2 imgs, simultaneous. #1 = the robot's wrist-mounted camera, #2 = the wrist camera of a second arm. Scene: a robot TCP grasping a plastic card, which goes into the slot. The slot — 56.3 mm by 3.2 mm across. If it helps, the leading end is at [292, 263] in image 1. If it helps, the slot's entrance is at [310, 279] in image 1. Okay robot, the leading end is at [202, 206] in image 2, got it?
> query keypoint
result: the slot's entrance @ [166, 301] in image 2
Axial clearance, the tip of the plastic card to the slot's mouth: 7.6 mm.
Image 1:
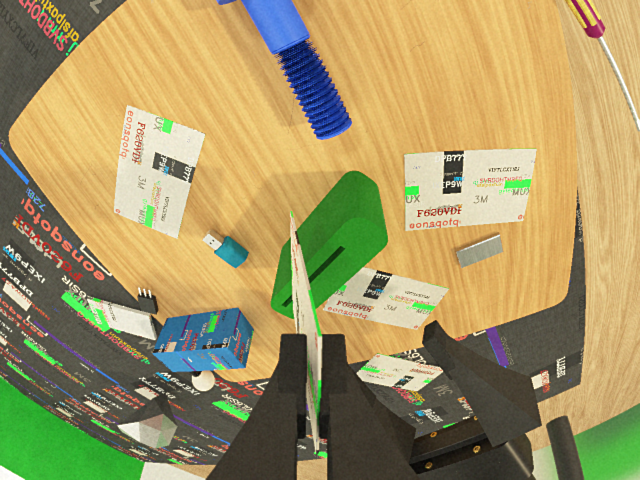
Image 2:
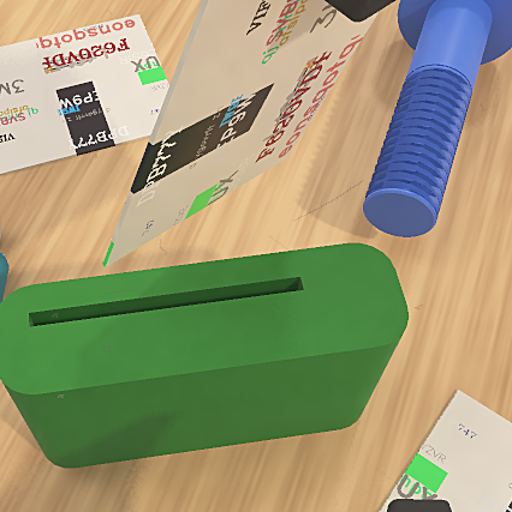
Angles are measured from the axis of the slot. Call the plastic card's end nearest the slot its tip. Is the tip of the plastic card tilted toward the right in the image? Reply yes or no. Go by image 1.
no
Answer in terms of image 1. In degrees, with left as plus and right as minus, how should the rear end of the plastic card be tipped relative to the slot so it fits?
+9.6°
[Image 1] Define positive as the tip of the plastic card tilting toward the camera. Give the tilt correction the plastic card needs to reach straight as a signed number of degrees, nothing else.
14.8
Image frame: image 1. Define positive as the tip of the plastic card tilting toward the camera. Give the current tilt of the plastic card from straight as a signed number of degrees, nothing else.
-14.8
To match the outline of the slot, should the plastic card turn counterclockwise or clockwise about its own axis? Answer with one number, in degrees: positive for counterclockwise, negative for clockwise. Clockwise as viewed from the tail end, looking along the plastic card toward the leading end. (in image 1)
-34.2
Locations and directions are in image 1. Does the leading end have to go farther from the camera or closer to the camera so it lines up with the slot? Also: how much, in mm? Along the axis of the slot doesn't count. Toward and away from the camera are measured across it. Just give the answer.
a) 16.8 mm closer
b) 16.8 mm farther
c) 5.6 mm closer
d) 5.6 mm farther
b
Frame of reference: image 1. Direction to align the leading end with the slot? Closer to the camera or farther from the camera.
Farther
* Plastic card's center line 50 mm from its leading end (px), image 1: [303, 329]
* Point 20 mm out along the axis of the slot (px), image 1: [307, 307]
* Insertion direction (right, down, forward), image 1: [0.06, -0.63, 0.78]
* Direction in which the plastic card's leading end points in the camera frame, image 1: [-0.13, -0.42, 0.90]
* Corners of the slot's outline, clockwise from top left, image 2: [28, 312], [300, 276], [303, 289], [29, 326]
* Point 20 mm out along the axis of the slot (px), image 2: [162, 248]
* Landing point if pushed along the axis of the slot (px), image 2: [202, 227]
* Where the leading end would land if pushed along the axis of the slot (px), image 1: [294, 253]
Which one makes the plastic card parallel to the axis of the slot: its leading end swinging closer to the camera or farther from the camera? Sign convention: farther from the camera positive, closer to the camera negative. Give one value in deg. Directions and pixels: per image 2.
0.5
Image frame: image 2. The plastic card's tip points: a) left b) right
a
